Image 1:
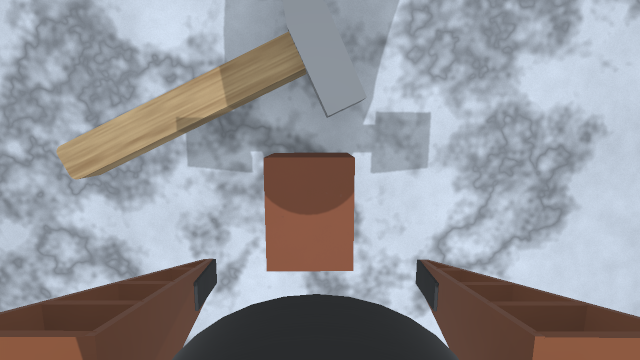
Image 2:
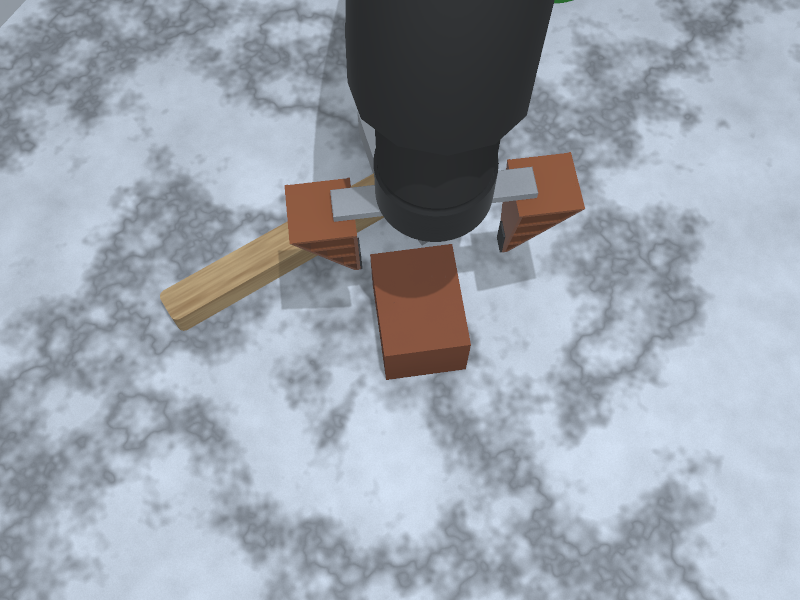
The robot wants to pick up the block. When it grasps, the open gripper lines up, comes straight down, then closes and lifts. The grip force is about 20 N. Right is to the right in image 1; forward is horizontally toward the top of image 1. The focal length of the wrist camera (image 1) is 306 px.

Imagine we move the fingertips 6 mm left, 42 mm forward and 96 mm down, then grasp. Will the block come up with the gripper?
Yes.

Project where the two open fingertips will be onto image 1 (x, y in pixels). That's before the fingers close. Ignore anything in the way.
[250, 154] and [367, 155]

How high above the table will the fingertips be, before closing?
29 mm

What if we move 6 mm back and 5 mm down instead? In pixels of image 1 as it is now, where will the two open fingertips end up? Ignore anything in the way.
[221, 279] and [411, 279]

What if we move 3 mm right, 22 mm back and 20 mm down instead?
[238, 293] and [406, 294]

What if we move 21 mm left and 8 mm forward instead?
[163, 253] and [365, 254]

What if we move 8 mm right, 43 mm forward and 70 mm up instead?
[117, 212] and [604, 214]
